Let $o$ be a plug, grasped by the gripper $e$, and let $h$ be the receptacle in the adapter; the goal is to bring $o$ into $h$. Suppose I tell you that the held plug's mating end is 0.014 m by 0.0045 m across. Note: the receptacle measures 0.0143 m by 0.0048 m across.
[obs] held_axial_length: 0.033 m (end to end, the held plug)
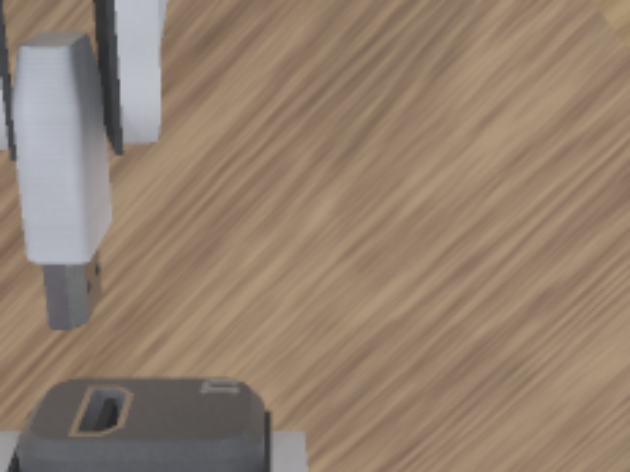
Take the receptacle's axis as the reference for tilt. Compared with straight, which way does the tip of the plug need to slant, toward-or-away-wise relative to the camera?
Toward the camera

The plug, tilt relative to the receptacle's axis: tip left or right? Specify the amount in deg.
0°
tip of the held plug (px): (78, 308)
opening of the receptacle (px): (103, 409)
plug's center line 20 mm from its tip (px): (64, 152)
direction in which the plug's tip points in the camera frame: [-0.01, 0.88, 0.47]
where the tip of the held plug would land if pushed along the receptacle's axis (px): (86, 403)
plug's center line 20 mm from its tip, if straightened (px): (65, 149)
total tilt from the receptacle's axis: 4°
